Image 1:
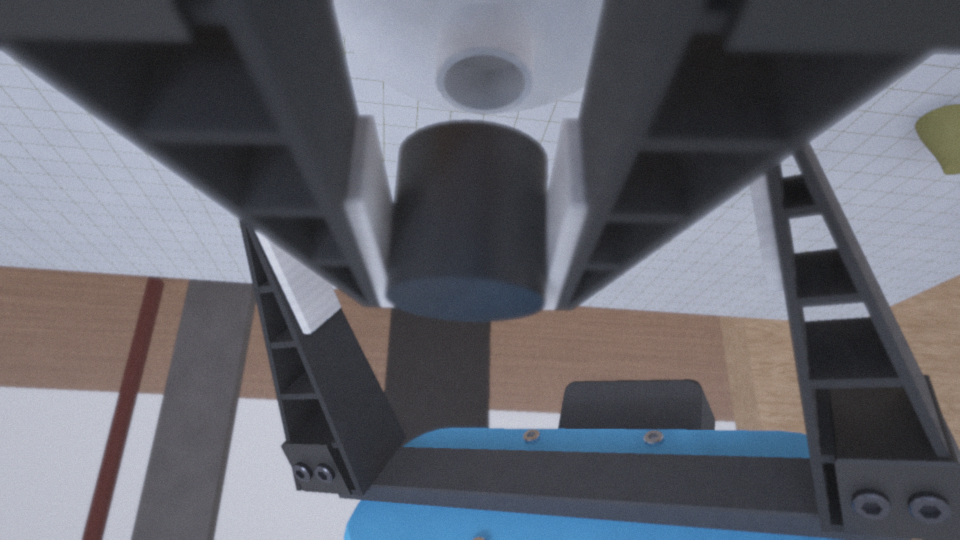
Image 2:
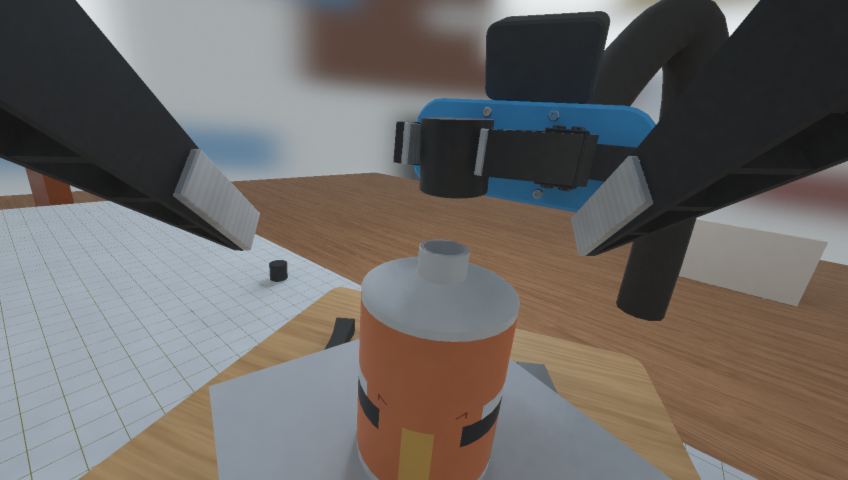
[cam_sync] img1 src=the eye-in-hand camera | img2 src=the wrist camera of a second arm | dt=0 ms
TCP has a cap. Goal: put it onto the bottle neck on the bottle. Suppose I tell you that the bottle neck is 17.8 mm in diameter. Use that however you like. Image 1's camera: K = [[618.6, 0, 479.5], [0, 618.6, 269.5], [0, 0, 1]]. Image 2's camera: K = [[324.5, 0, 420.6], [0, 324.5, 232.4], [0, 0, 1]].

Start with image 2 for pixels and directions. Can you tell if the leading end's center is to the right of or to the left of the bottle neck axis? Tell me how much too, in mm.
right, 0.8 mm

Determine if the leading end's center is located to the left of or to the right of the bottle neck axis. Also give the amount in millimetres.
right, 0.8 mm

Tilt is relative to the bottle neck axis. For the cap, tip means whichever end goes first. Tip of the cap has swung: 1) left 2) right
2

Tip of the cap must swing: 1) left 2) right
1

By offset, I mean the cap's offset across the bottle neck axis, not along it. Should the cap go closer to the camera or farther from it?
Closer

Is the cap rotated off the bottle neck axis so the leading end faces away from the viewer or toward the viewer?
away

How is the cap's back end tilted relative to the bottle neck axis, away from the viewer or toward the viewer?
toward
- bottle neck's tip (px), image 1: [484, 84]
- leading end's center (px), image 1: [473, 159]
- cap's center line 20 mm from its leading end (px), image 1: [466, 278]
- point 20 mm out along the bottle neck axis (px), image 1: [482, 179]
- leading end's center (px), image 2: [453, 190]
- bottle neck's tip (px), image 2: [444, 247]
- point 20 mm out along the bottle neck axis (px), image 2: [450, 191]
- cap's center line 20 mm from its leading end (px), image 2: [456, 130]
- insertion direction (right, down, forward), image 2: [-0.08, 0.95, 0.30]
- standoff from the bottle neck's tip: 19.6 mm
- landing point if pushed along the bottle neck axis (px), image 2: [447, 242]
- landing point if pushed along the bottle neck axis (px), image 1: [476, 62]
